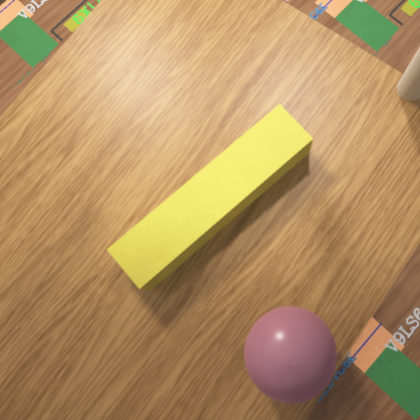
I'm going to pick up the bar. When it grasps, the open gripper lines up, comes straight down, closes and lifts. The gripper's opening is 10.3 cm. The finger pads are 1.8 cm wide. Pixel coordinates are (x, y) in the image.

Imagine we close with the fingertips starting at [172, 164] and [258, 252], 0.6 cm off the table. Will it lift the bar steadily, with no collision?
Yes
